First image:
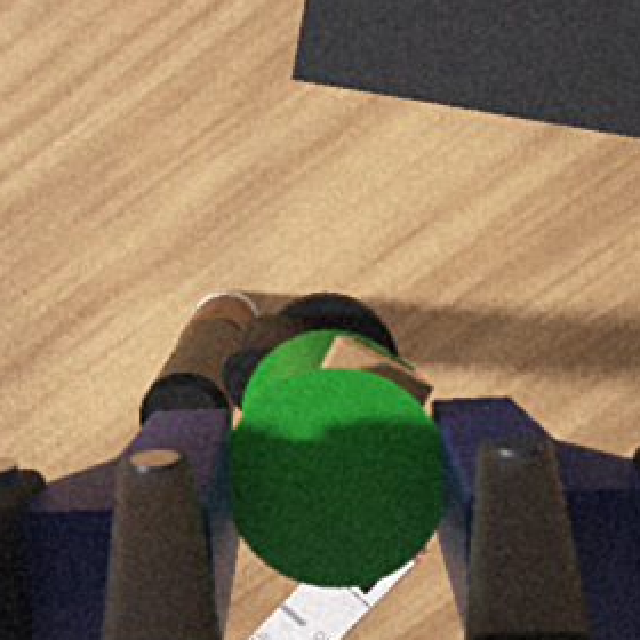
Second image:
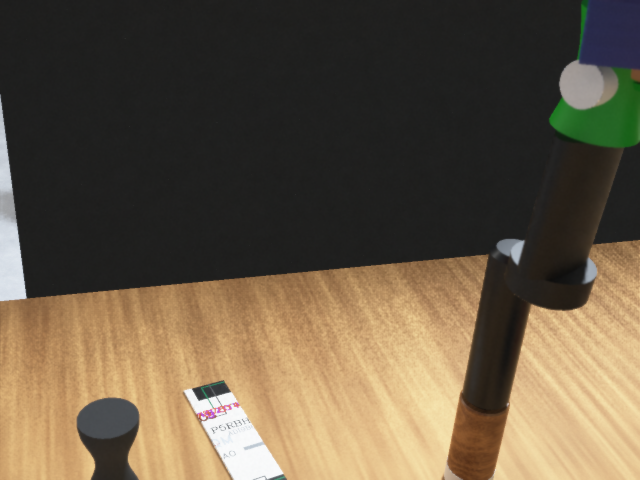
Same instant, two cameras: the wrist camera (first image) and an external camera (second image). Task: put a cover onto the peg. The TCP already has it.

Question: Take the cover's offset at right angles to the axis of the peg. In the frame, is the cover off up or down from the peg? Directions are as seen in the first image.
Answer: up
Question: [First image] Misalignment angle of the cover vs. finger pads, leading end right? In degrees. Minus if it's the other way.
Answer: 0
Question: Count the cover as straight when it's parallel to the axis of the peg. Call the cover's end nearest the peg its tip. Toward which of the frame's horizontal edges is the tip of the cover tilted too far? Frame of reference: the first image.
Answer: Toward the bottom edge
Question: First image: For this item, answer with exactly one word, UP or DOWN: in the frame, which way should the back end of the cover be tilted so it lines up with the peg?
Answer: DOWN
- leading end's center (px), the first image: (325, 361)
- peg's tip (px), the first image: (183, 420)
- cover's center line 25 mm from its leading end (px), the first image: (327, 385)
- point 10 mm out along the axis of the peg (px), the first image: (177, 434)
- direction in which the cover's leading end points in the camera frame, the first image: [0.05, -0.07, 1.00]
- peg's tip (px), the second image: (516, 248)
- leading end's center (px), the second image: (545, 286)
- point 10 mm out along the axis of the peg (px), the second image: (522, 222)
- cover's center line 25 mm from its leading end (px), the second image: (568, 214)
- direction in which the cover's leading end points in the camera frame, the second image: [-0.12, 0.86, 0.50]
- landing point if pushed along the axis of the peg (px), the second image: (543, 295)
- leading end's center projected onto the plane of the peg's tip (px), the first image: (325, 358)
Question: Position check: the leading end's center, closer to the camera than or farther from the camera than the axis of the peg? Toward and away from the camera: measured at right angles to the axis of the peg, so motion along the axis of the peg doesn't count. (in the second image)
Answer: closer
